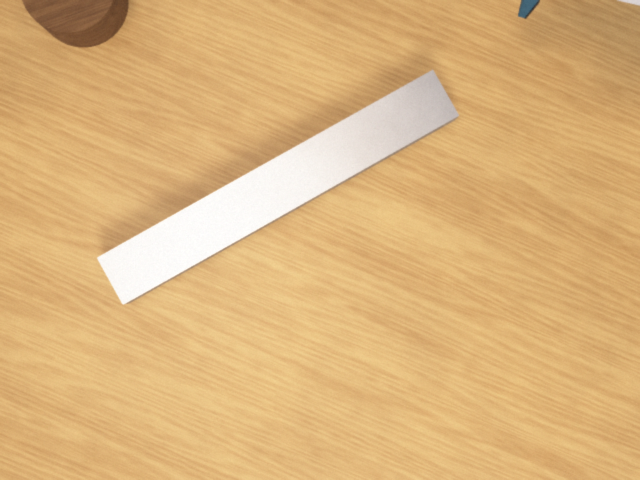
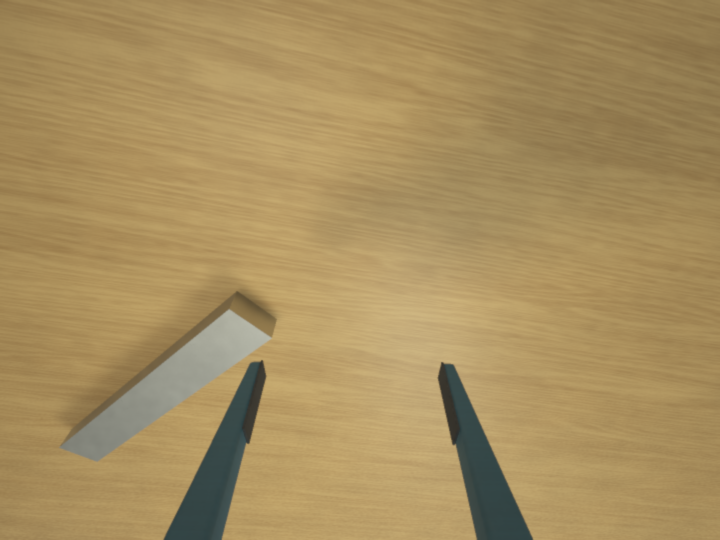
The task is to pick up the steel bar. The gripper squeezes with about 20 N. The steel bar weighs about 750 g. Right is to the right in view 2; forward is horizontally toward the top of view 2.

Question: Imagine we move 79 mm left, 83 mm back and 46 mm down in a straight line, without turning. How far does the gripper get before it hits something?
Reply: All the way
